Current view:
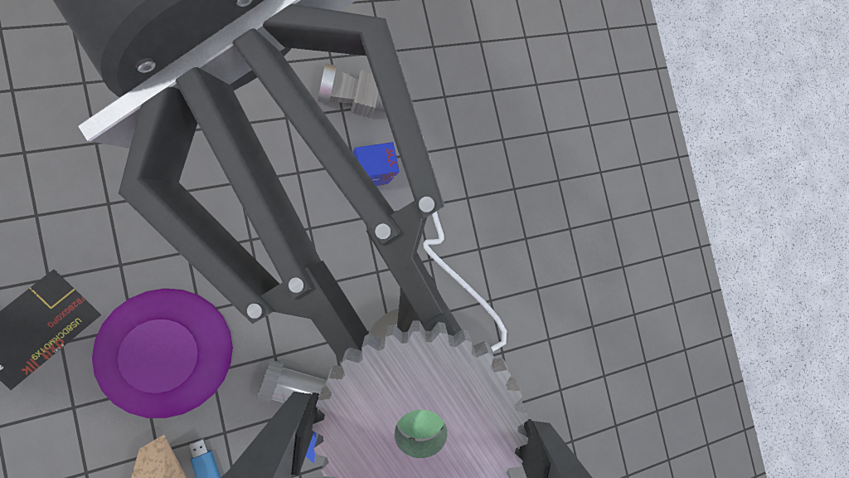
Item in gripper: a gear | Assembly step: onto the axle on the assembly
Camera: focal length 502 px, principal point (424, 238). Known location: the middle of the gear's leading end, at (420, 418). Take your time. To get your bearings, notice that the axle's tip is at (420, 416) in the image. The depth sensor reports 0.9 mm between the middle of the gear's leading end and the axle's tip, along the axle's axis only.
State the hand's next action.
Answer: It's lined up and straight, so guide it straight on.
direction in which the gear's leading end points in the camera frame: [-0.02, -0.18, 0.98]
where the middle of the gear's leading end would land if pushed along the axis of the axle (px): (420, 416)
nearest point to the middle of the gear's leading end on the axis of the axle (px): (420, 418)
